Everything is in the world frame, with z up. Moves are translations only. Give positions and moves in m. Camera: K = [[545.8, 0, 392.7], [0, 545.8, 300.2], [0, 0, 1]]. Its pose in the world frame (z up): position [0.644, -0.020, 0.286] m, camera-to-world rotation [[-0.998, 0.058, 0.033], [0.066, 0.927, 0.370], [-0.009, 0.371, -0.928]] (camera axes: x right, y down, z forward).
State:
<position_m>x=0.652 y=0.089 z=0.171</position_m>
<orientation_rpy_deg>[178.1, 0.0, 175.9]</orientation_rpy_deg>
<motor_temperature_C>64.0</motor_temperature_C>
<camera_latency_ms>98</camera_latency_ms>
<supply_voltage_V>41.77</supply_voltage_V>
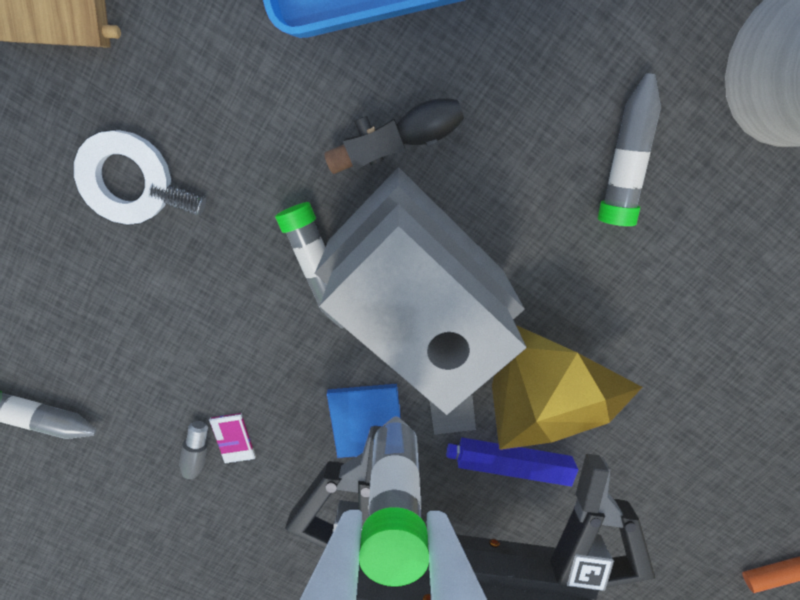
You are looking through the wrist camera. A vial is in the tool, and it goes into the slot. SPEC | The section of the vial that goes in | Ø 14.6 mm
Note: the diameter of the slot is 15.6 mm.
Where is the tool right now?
x=0.652 y=0.089 z=0.171
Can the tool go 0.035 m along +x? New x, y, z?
x=0.687 y=0.089 z=0.171
